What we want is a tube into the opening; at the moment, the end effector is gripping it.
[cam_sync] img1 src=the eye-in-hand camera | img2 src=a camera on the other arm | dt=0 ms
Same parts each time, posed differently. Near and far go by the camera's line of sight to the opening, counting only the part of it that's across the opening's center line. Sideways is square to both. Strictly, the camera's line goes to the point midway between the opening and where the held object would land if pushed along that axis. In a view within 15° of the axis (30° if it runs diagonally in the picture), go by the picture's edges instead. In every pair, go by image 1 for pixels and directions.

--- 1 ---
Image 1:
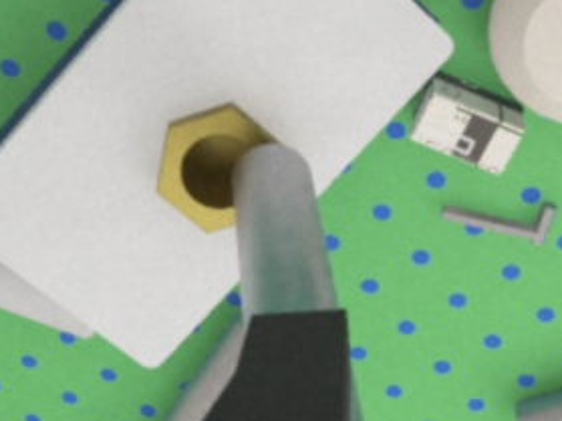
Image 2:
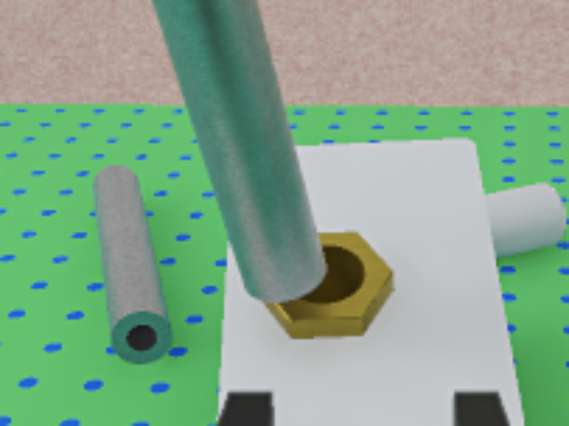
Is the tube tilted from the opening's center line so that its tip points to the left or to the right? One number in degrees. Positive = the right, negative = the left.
-0.1
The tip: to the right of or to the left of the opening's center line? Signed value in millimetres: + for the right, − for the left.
12.0
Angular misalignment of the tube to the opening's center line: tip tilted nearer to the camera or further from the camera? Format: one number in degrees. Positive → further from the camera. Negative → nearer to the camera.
-12.1
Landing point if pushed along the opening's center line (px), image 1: [270, 168]

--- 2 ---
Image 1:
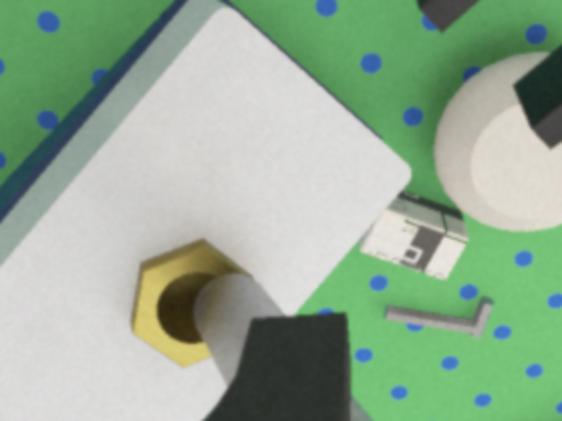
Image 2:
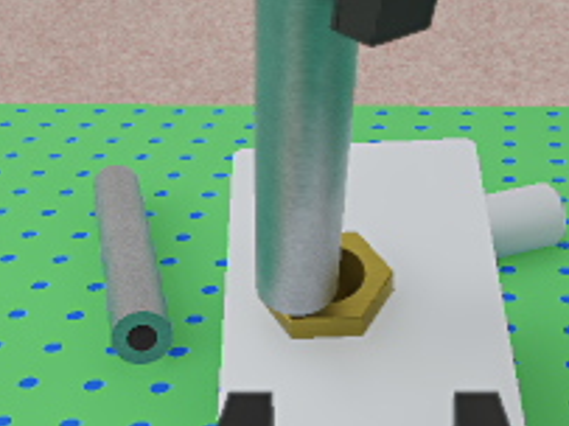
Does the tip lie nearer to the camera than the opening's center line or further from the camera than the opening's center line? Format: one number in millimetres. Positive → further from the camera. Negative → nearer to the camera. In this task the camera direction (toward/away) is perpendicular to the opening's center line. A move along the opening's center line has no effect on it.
2.8
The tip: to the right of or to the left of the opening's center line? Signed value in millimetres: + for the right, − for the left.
8.0
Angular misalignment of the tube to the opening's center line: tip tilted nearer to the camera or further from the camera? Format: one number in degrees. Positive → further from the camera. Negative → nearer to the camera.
7.1
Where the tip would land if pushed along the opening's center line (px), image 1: [229, 305]

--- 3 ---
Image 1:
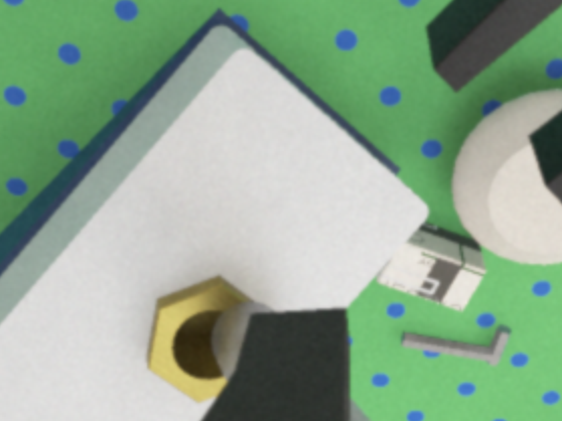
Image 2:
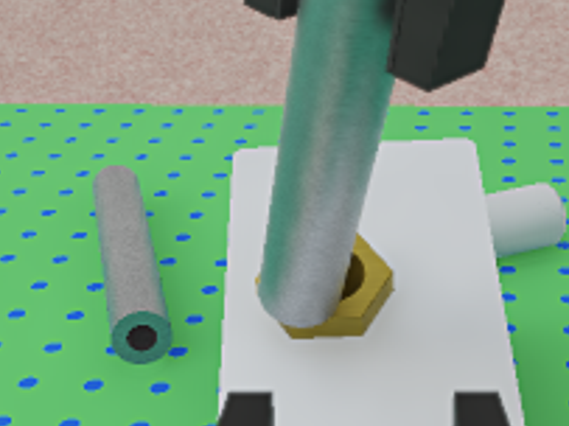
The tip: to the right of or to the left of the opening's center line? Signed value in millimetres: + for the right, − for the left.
9.5
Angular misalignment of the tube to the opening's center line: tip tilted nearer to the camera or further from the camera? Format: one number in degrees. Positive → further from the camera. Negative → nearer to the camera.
13.0
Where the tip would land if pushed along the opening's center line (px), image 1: [248, 335]

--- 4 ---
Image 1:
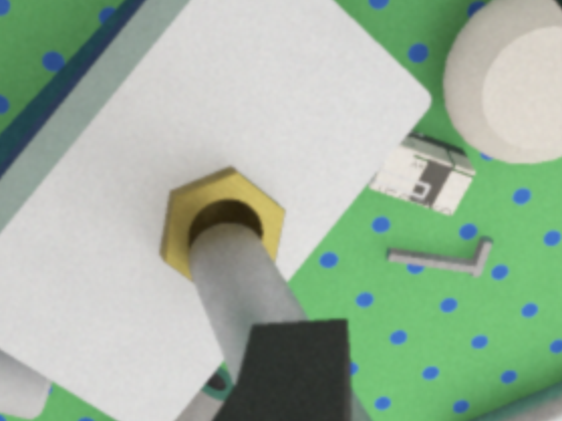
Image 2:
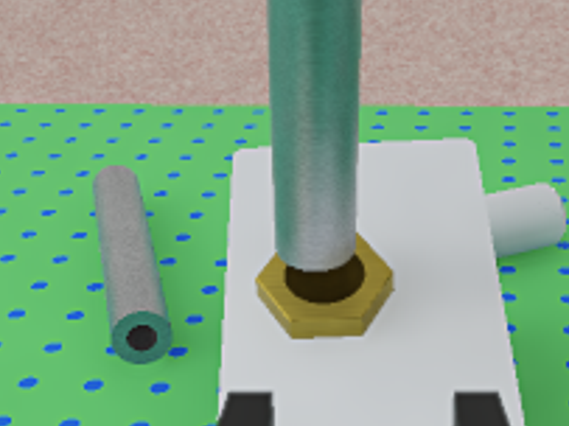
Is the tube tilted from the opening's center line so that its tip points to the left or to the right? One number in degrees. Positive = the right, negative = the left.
5.3
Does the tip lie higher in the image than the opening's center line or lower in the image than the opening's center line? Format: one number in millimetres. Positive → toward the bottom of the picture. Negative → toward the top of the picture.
4.2
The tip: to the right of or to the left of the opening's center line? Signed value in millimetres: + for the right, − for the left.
-1.5
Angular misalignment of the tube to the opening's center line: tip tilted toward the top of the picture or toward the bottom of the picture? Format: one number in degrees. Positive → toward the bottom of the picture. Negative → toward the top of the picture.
-1.4
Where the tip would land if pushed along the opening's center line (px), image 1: [221, 253]

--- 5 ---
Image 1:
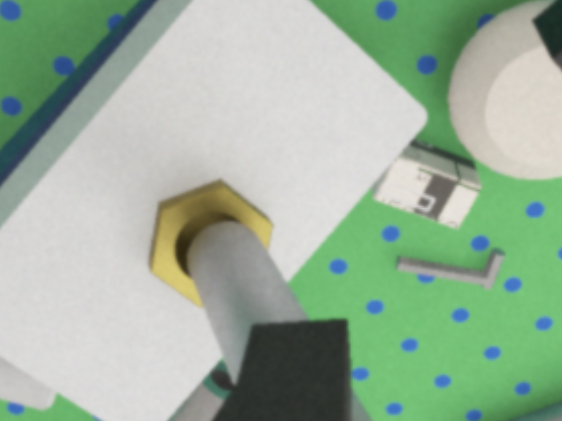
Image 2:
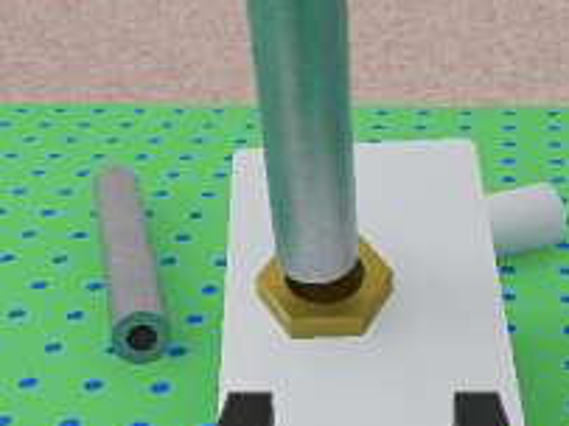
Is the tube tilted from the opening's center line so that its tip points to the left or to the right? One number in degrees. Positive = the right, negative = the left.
0.0
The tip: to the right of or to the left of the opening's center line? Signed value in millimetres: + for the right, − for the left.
1.8
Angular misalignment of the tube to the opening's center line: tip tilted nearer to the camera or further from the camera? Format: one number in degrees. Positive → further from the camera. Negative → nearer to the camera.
-0.2
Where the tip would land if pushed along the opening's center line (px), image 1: [220, 247]

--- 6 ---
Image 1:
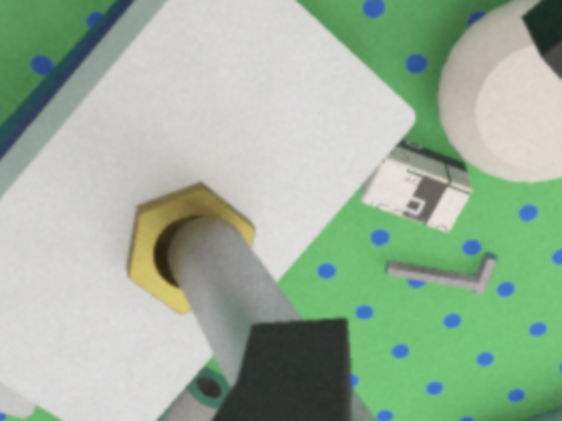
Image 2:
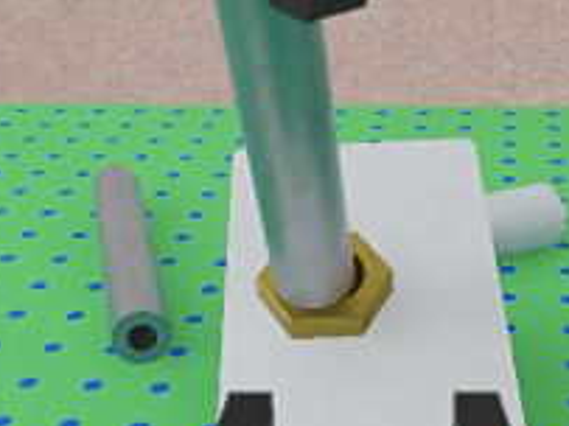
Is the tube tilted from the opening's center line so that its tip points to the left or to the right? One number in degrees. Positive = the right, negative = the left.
-2.7
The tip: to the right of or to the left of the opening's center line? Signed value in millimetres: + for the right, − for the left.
3.1
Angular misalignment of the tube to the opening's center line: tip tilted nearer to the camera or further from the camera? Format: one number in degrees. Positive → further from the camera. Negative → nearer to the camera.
-2.4
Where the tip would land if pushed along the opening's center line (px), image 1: [206, 251]
